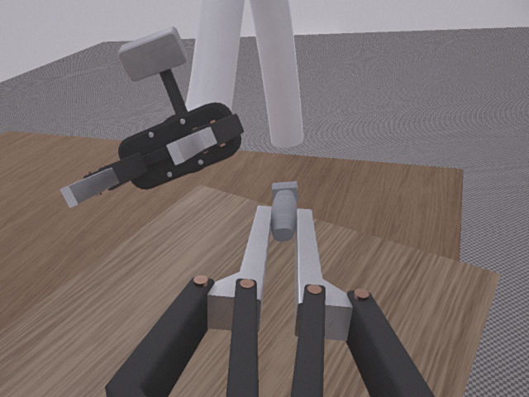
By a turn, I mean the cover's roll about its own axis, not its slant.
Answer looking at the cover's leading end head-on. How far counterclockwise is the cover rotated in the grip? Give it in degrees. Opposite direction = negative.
-9.4
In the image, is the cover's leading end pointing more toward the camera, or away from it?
away
